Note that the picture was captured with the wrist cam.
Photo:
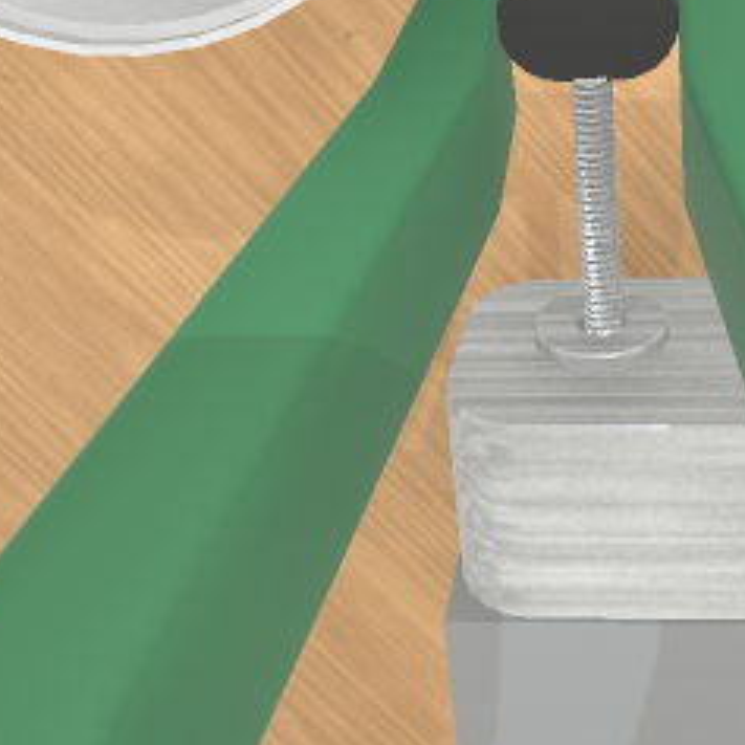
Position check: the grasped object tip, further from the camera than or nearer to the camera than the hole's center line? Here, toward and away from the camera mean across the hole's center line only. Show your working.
Tip at (603, 326), hole at (600, 318)
Gap along the axis ≈ 0.2 mm
Pushed straight in, it lands at (604, 327)
Its miss has a component of 9.4 px nearer to the camera
Scale that way ≈ 4.24 px/mm
Offset = 9.4 / 4.24 = 2.2 mm
Final answer: Nearer
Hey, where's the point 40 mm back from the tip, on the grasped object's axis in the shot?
(588, 15)
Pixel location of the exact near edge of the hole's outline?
(601, 331)
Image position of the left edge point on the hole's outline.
(576, 319)
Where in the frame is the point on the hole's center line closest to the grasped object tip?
(600, 317)
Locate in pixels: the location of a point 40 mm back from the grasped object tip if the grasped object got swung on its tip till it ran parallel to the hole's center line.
(587, 13)
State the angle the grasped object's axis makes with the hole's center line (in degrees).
1 deg
